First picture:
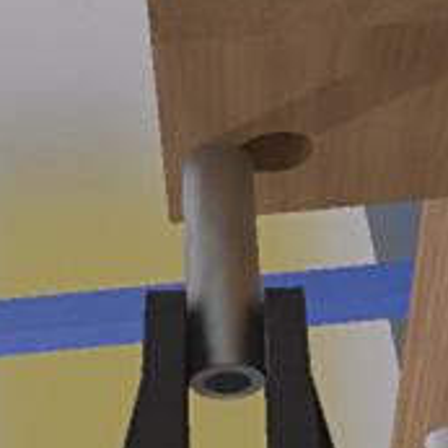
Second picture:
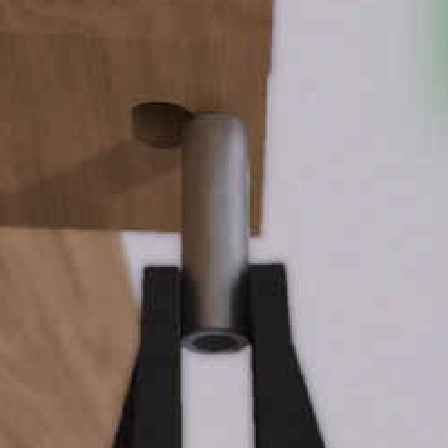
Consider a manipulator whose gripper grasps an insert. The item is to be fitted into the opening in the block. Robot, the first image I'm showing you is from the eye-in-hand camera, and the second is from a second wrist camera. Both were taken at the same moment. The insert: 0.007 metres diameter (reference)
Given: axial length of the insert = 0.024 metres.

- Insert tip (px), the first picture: [217, 164]
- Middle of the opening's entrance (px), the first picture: [275, 152]
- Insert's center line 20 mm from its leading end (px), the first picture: [225, 343]
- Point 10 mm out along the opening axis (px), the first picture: [287, 243]
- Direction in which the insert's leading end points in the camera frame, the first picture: [-0.04, -0.80, 0.59]
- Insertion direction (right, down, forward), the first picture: [-0.10, -0.87, 0.48]
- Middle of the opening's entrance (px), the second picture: [161, 125]
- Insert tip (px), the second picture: [215, 131]
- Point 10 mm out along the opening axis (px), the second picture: [153, 201]
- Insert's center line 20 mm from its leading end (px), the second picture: [215, 305]
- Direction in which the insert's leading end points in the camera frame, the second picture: [0.00, -0.86, 0.50]
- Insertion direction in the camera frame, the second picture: [0.06, -0.79, 0.61]
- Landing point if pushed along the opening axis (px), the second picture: [216, 126]
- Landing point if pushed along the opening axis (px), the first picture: [216, 159]

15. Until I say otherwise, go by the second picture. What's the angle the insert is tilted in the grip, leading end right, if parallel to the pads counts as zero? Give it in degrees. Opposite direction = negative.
1

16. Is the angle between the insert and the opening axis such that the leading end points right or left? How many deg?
Left, 4°

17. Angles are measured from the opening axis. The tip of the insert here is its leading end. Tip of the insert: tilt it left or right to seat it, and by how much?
Right by 4°

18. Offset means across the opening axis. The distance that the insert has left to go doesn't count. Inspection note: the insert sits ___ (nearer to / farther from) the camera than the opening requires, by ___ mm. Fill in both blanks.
Nearer to, 0.7 mm

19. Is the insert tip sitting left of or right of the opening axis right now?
Right

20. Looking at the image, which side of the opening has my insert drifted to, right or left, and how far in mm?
Right, 5.8 mm

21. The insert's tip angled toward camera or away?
toward

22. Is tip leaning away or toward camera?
toward

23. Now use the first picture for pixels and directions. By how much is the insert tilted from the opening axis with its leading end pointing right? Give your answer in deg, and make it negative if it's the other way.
3
